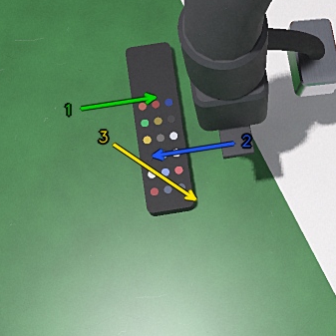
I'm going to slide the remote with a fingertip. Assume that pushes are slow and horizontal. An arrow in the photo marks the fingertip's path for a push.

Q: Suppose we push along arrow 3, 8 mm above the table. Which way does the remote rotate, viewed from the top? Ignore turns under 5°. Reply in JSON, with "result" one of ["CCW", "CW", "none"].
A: {"result": "CCW"}
